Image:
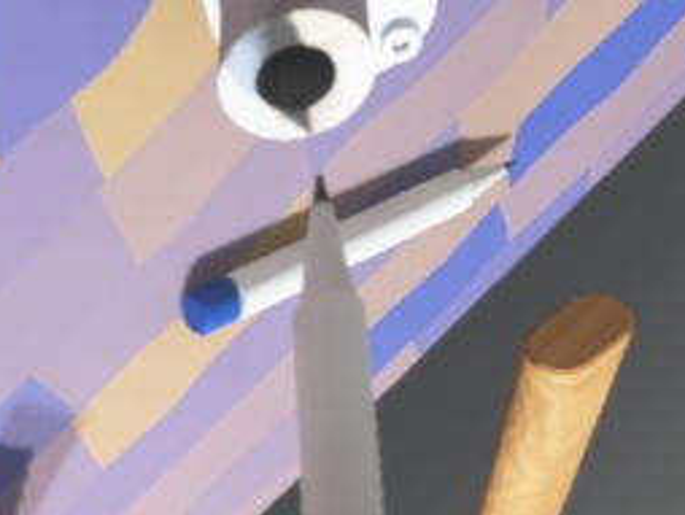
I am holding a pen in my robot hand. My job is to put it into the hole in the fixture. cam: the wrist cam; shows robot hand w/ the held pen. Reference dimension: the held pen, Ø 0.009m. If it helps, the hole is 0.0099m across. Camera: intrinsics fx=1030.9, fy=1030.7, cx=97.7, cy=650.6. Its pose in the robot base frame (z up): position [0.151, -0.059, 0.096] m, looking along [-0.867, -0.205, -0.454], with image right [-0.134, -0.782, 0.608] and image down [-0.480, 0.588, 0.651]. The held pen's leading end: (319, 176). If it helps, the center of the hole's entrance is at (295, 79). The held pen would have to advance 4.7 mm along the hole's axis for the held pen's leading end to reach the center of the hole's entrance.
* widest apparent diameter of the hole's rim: 86 px
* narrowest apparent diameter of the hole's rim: 66 px
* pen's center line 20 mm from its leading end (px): (328, 313)
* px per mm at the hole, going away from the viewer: 6.8
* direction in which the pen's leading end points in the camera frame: [0.00, -0.96, 0.26]
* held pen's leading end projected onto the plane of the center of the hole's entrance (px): (317, 146)
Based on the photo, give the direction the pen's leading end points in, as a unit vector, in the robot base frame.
[0.23, -0.62, -0.75]
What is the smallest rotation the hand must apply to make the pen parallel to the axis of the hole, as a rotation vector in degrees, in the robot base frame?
[-1, 2, -2]
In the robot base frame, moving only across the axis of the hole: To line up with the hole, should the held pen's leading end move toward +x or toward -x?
+x
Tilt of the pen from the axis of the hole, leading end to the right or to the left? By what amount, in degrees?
1 degree left
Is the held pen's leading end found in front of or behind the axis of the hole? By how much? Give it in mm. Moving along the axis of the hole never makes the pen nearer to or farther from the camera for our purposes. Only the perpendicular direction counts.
11.1 mm behind
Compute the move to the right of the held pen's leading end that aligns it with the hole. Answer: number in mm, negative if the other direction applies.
-2.2
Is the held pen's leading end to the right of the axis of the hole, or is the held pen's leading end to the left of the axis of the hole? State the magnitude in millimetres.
2.2 mm right
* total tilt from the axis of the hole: 3 degrees
